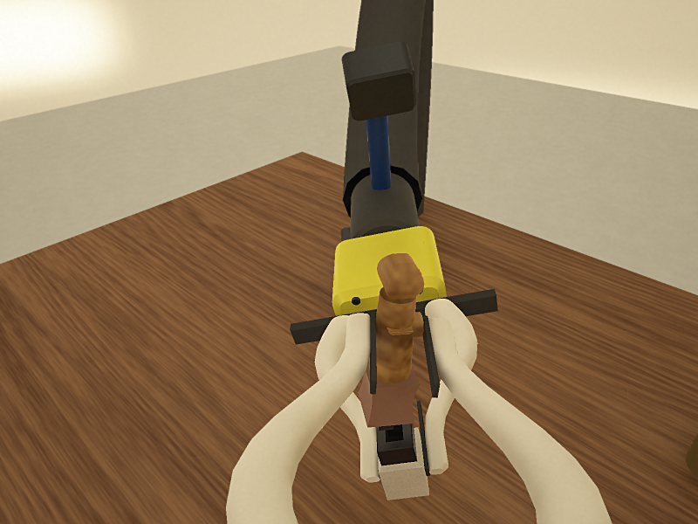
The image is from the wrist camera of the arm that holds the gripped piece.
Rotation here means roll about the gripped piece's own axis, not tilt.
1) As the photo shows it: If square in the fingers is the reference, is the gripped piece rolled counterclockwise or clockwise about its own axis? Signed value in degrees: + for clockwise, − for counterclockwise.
-11
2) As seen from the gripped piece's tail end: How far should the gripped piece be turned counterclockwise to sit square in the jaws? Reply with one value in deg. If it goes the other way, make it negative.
-11
